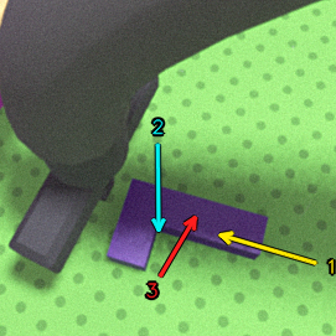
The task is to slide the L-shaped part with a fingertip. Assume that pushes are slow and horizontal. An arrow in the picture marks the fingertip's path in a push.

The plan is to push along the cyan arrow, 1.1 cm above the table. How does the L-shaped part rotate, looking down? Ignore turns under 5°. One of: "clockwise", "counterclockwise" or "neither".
counterclockwise
